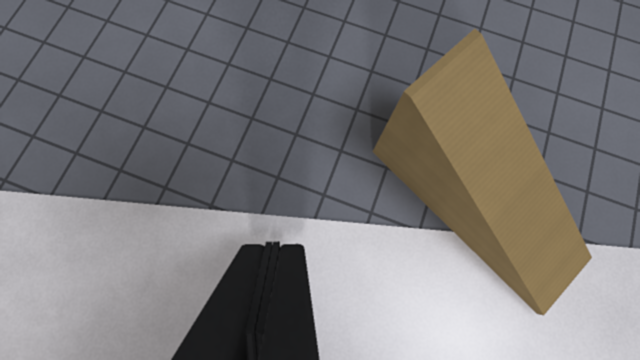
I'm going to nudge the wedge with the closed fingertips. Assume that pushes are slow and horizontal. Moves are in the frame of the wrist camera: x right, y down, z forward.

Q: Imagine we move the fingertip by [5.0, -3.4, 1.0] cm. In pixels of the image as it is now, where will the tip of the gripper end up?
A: [447, 137]

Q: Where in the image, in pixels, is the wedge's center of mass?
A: [470, 169]

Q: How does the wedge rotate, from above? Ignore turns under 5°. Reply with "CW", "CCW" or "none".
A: CW
